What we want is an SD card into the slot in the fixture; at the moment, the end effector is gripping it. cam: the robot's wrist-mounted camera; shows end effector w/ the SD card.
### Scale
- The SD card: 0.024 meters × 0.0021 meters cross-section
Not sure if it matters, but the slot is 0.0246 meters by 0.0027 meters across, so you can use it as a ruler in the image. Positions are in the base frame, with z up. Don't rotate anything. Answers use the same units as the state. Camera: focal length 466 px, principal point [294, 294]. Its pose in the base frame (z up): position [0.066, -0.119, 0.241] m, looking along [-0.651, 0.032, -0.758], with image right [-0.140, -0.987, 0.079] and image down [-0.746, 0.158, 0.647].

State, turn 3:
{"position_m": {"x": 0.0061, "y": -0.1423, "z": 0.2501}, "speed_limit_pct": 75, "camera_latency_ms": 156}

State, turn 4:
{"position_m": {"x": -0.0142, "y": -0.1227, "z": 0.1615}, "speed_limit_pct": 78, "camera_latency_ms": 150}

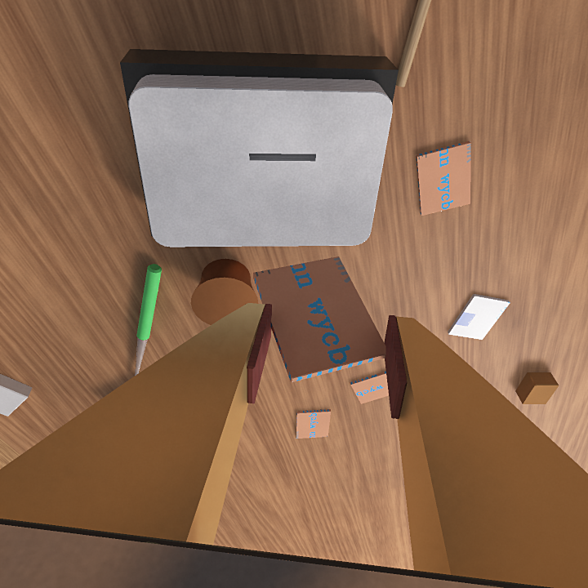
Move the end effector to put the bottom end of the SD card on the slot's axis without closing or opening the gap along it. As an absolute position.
{"x": -0.0125, "y": -0.1232, "z": 0.1615}

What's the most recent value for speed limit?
78%

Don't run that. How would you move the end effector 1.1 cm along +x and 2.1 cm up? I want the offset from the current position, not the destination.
{"x": 0.0110, "y": 0.0000, "z": 0.0210}

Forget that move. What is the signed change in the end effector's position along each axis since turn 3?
{"x": -0.0203, "y": 0.0196, "z": -0.0886}
